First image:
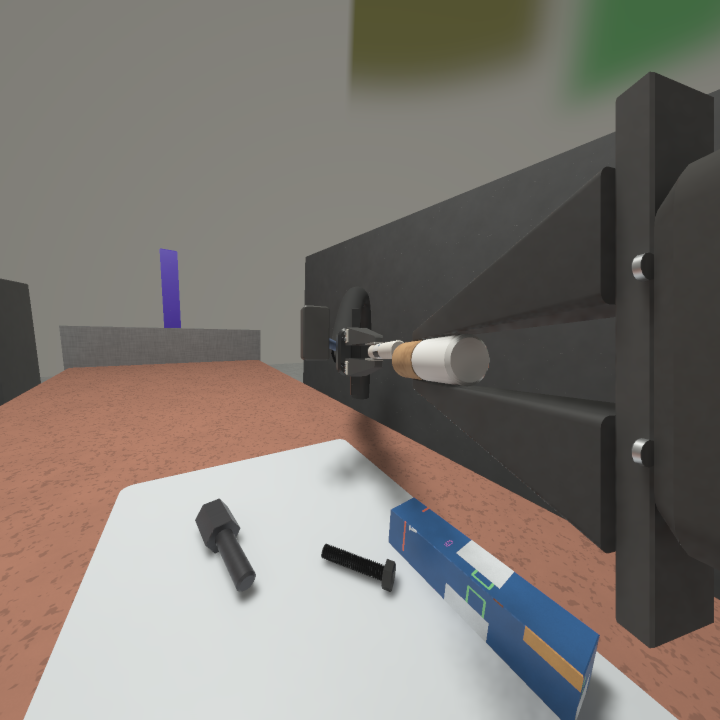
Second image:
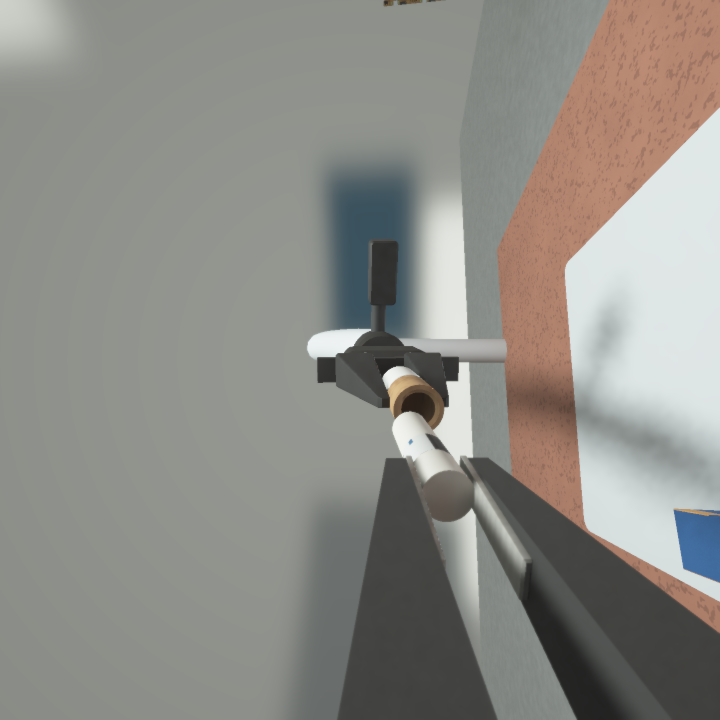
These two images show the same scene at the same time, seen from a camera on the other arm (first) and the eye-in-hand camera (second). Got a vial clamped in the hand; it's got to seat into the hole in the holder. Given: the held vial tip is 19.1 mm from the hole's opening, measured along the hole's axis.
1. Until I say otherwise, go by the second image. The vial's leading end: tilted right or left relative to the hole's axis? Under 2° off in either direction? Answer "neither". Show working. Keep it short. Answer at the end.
Leading end at [409, 427]
50 mm back along its center line: [441, 484]
If it were straight, that would be at [441, 484]
The difference has a component of 0.0 px right
At about 3.8 px/mm, that's 0.0 / 3.8 = 0.0 mm
Its rear end leans asin(0.0 / 50) = 0° that way
=> neither

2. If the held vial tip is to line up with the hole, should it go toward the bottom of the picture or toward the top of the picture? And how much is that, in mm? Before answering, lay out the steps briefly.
Leading end at [409, 427], hole at [418, 410]
Gap along the axis ≈ 19.1 mm
Pushed straight in, it lands at [401, 414]
Its miss has a component of 4.6 px toward the bottom of the picture
Scale that way ≈ 2.21 px/mm
Offset = 4.6 / 2.21 = 2.1 mm
=> up, 2.1 mm

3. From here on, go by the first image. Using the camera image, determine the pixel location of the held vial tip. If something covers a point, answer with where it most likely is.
[399, 349]

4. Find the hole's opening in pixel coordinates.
[408, 360]

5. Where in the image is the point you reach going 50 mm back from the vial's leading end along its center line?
[376, 351]

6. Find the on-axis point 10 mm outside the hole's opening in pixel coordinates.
[401, 360]

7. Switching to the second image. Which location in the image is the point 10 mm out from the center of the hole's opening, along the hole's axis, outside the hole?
[423, 416]

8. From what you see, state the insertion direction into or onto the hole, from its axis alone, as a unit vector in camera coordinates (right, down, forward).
[-0.04, -0.12, 0.99]

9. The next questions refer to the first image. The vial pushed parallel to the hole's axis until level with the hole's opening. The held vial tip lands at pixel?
[411, 348]

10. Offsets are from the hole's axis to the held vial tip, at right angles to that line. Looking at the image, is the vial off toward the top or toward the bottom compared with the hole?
It's off toward the top of the image.

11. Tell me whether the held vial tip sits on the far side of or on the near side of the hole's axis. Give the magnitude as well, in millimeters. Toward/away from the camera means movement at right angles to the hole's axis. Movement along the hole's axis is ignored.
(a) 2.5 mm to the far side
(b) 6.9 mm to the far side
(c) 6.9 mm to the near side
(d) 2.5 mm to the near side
a

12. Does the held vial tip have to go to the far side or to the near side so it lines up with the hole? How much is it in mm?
near side, 2.5 mm
